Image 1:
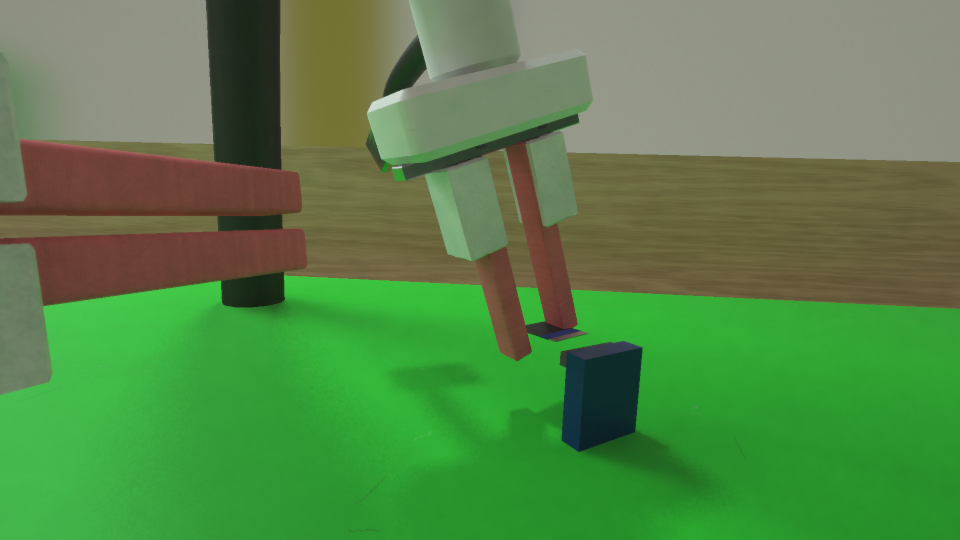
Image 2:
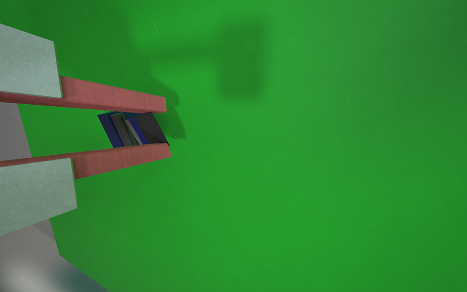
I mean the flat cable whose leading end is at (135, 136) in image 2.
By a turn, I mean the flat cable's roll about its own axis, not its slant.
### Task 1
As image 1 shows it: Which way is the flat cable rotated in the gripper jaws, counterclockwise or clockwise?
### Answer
clockwise
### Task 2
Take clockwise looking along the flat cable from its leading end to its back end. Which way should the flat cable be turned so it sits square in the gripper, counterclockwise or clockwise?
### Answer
counterclockwise
